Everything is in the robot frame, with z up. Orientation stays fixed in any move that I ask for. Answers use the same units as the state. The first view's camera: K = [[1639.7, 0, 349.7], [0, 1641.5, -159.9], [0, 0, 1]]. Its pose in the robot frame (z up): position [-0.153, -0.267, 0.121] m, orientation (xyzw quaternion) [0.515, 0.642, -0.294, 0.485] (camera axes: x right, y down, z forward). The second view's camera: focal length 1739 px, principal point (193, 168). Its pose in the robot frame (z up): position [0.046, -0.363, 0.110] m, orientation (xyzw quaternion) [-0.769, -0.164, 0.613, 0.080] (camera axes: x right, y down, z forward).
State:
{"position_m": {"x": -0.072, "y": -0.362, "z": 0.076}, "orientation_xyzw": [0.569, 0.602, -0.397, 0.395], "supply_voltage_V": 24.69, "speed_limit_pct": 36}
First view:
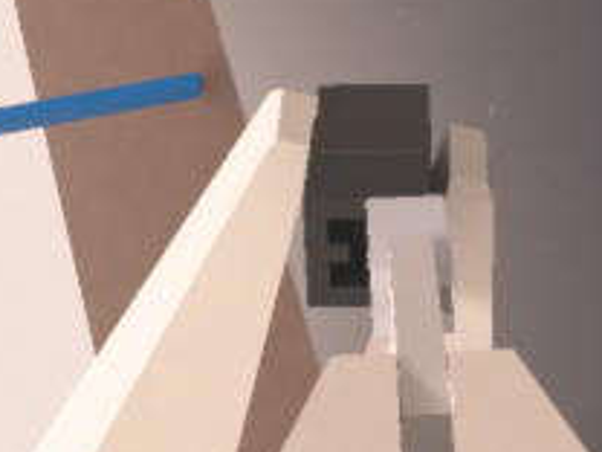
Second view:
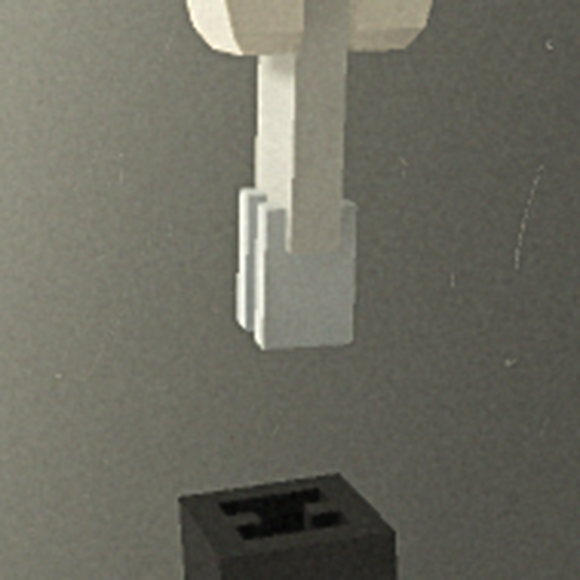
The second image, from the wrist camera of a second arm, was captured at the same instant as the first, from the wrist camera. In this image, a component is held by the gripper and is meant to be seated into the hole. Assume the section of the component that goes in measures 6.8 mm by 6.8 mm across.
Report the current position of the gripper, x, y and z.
{"x": -0.072, "y": -0.362, "z": 0.076}
